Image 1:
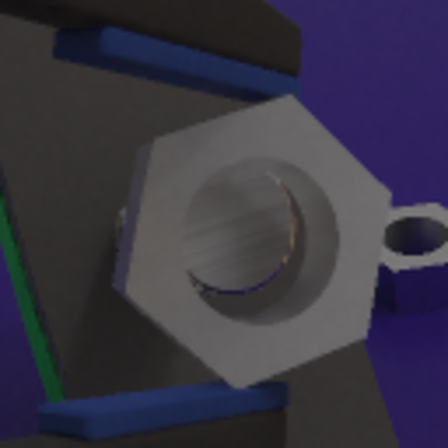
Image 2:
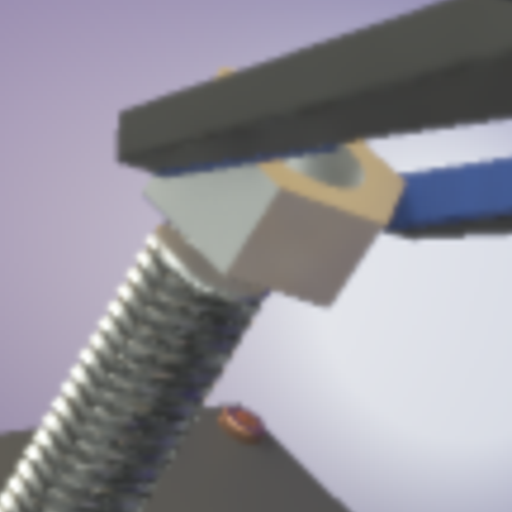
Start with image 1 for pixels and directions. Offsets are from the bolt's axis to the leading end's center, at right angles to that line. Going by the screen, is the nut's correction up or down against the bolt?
The correction is up on the screen.

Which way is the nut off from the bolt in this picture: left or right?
left
